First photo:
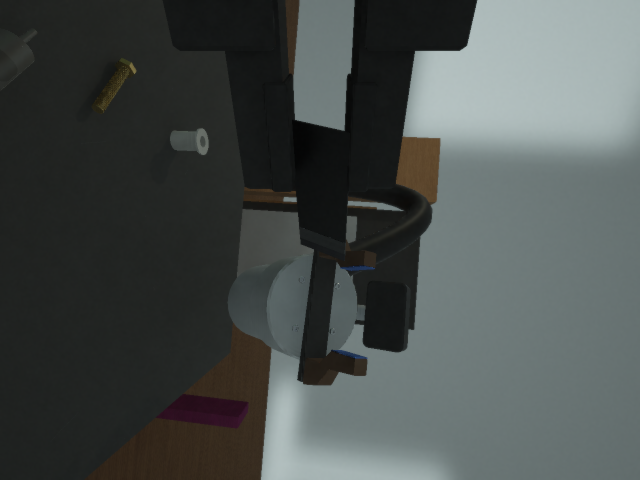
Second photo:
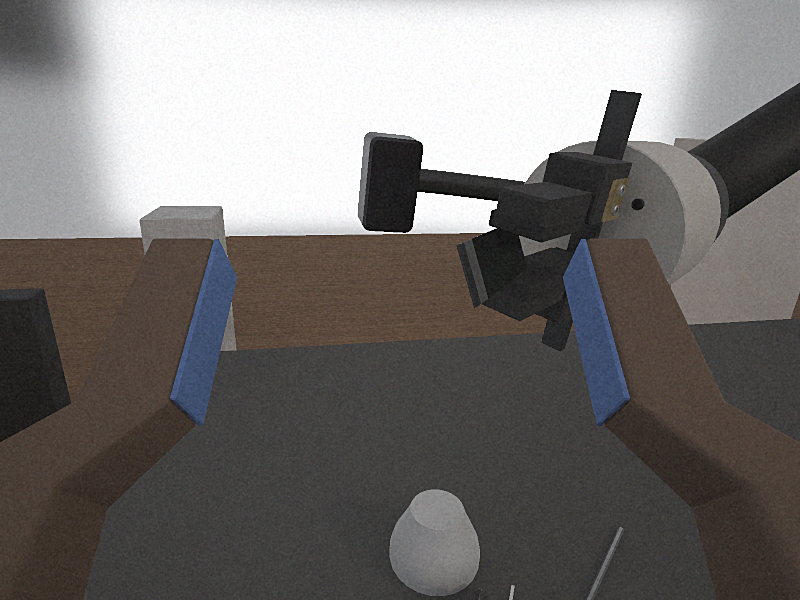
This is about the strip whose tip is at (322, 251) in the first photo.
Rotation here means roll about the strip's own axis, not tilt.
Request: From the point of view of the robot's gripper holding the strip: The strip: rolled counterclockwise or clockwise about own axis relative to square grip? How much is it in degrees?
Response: clockwise, 29°

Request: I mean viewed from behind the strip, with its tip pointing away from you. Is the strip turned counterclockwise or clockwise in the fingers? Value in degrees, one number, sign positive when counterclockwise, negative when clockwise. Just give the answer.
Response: -29

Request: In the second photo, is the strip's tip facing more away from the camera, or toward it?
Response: toward
